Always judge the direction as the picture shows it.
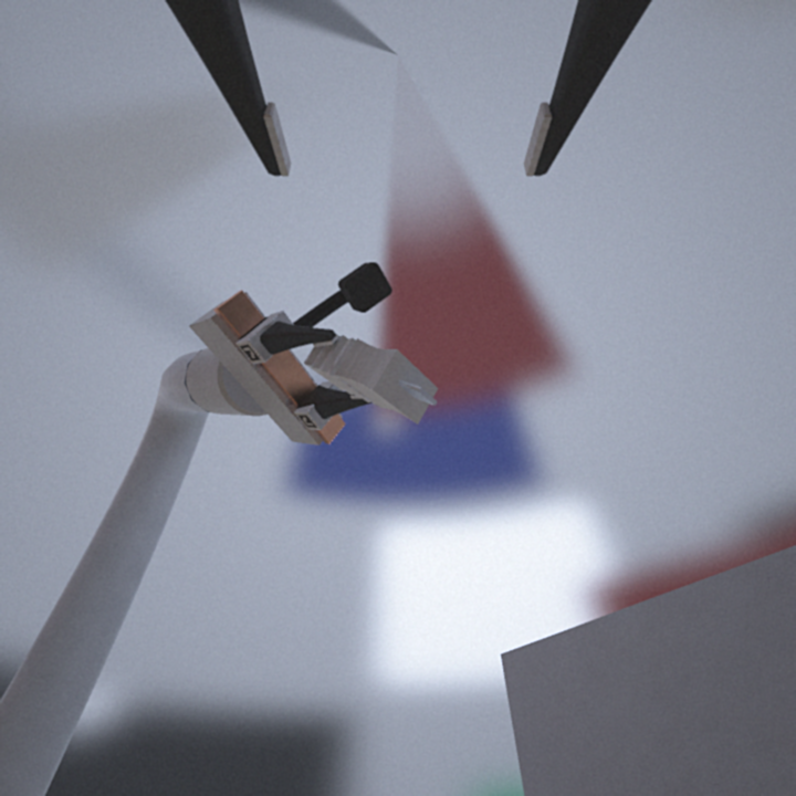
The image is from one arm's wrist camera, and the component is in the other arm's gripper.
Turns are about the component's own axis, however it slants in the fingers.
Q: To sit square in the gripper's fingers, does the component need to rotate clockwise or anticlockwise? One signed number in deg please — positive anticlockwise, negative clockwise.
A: -19
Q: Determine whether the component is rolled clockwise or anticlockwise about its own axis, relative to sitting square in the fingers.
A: Anticlockwise
